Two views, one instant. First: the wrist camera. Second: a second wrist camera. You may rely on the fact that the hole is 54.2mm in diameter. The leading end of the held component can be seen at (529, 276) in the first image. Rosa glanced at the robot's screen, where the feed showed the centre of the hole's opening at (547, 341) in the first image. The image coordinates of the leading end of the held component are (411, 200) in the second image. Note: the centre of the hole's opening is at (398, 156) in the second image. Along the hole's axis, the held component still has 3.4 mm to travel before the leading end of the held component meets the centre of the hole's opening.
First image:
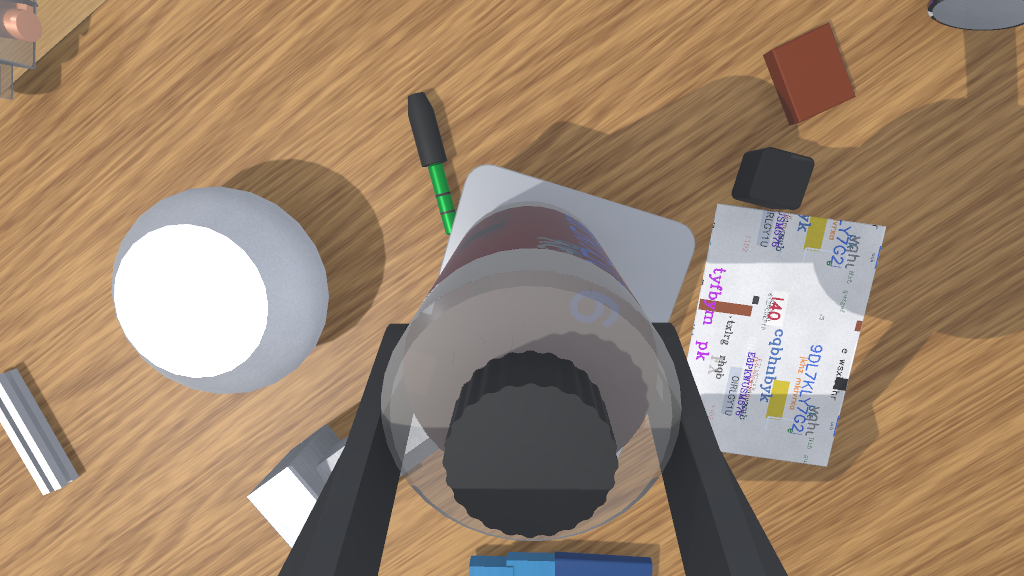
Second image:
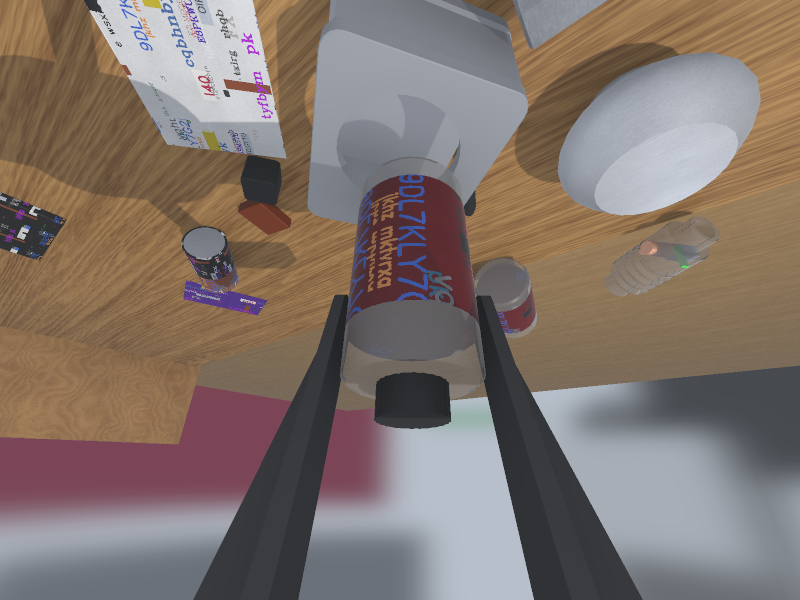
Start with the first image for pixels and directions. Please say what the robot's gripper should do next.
Swing the held component's rear end 6° up in the image, pivoting on its leading end. Shift the held component 6.3 mm right and 23.0 mm down in the image. Then push it straight in.
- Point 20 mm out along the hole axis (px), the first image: (549, 358)
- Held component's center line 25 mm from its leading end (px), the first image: (529, 298)
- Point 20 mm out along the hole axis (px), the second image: (397, 190)
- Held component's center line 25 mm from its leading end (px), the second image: (411, 236)
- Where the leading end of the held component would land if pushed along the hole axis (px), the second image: (411, 194)
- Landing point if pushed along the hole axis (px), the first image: (529, 275)
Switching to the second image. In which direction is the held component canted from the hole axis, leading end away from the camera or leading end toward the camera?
Away
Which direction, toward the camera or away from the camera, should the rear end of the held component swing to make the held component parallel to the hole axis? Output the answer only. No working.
Away
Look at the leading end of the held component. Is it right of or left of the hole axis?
Right
